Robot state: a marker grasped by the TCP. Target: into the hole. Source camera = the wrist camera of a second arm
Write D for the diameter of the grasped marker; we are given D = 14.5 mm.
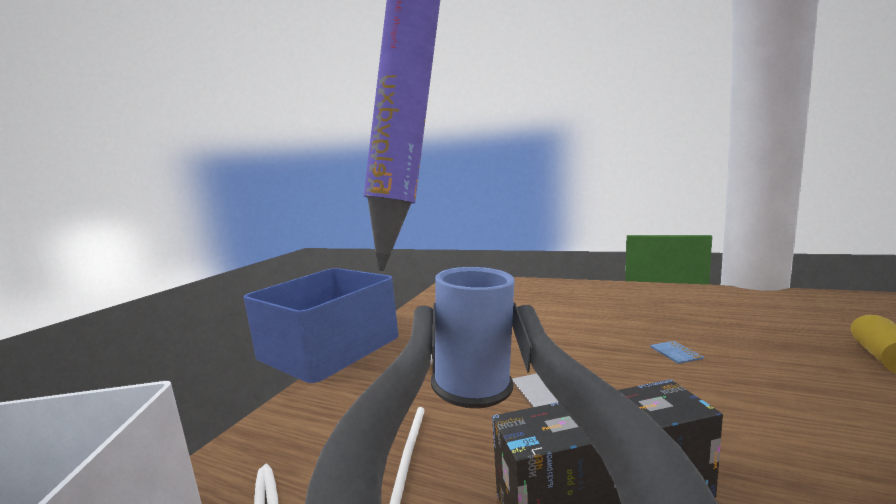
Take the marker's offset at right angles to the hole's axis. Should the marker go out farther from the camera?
Yes

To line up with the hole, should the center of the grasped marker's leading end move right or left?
Right

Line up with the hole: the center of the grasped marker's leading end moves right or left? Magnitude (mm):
29 mm right

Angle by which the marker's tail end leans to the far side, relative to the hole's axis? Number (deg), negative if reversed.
+9

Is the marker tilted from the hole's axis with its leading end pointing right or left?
Left

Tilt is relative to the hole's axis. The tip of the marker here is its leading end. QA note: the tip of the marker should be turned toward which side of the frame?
Right
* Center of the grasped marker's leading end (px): (381, 270)
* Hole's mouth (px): (474, 276)
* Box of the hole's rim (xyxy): [442, 268, 507, 286]
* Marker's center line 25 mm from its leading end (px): (391, 183)
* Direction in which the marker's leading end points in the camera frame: [-0.13, 0.99, 0.05]
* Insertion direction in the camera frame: [-0.01, 0.98, 0.22]
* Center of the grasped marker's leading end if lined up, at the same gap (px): (475, 253)
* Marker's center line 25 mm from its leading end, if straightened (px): (378, 181)
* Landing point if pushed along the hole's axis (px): (381, 298)
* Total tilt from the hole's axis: 12°
